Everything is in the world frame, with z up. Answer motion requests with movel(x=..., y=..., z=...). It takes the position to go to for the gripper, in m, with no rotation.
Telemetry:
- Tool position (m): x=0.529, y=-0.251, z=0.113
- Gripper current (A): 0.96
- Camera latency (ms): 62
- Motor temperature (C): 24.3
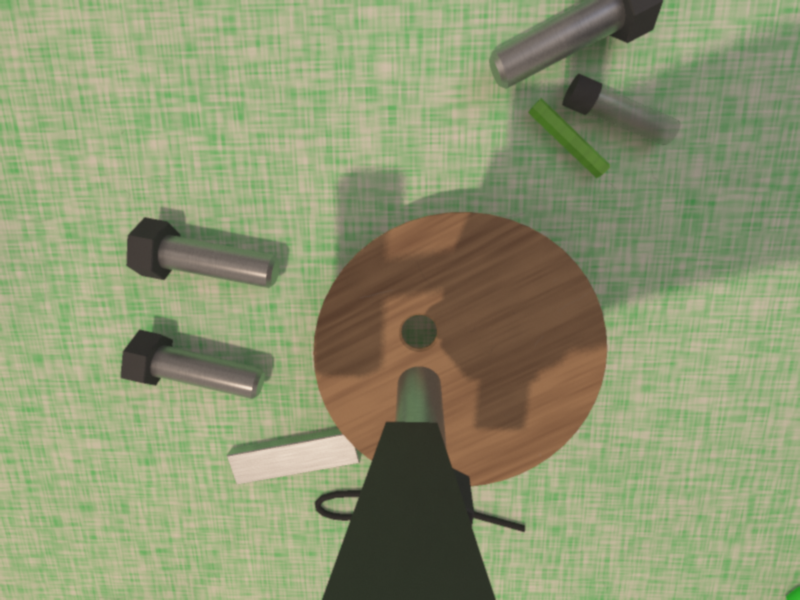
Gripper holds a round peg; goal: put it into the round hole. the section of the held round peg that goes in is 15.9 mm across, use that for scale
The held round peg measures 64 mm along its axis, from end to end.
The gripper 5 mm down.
movel(x=0.529, y=-0.251, z=0.108)

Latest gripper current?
0.96 A
